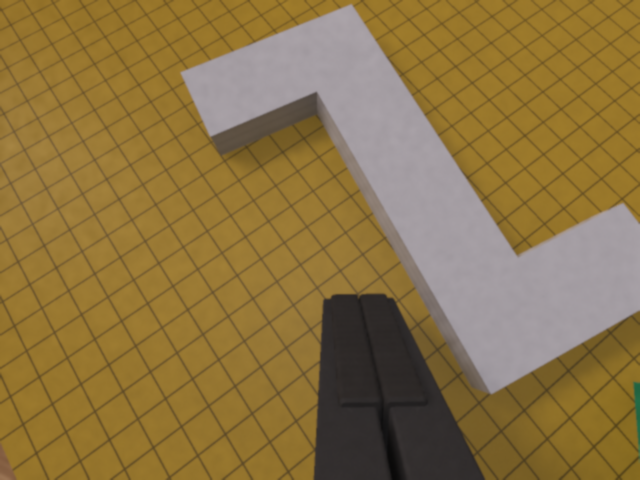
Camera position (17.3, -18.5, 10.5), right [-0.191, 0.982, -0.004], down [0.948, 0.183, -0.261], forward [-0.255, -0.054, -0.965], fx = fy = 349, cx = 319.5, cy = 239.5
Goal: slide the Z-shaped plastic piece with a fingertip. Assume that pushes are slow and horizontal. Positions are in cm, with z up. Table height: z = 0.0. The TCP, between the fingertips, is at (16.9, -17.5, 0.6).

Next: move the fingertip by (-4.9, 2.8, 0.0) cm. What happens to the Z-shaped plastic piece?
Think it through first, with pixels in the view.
The push goes from (358, 326) to (474, 180).
In the view, it goes mostly up.
The center of mass is at (405, 177).
The push's line passes right of the center of mass.
Pushing up, right of the center of mass, turns it counterclockwise.
Answer: It slides, and turns counterclockwise by about 30° (seen from above).
